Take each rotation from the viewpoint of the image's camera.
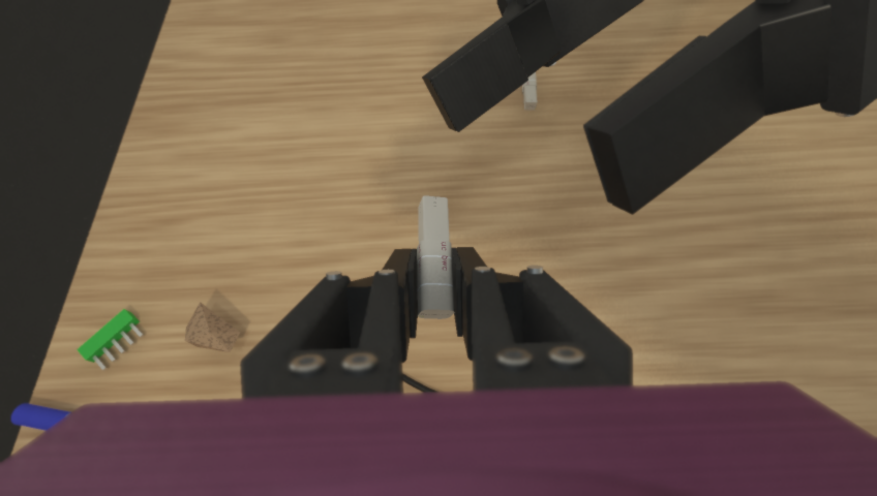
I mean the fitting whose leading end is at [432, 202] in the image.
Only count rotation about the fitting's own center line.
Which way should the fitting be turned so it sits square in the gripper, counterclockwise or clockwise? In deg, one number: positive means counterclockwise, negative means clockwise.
14
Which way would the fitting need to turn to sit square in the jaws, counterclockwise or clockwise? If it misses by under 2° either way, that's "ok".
counterclockwise
